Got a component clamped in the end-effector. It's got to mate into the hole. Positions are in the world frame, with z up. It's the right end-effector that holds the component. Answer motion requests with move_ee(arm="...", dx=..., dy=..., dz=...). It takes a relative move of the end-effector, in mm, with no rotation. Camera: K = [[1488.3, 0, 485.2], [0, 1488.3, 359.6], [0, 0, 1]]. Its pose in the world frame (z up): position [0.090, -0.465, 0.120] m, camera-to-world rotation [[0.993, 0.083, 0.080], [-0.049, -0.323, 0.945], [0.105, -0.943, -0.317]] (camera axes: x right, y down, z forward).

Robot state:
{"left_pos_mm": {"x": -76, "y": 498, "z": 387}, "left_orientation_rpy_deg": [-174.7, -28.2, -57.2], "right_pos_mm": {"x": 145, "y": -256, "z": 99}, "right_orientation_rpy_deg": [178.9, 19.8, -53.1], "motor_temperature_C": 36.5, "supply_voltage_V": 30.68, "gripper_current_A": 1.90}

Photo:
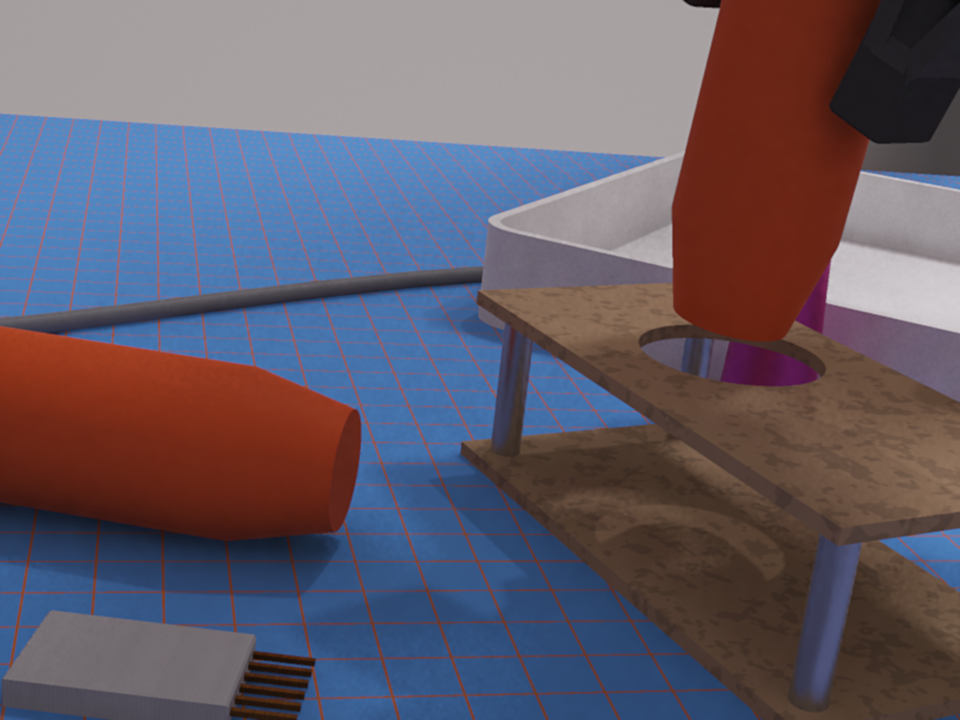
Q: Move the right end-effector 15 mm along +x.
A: move_ee(arm="right", dx=15, dy=0, dz=0)
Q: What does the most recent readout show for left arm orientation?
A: [-174.7, -28.2, -57.2]
